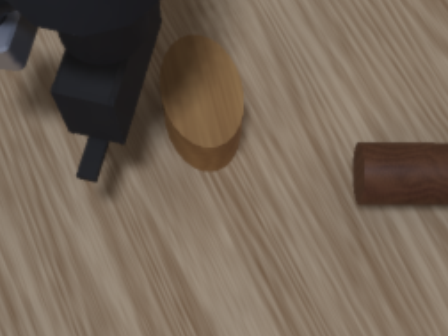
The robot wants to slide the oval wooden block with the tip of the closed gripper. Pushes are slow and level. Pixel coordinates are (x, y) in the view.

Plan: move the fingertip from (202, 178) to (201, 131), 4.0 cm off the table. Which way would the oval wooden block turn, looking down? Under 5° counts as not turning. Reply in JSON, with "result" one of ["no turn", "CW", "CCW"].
{"result": "no turn"}
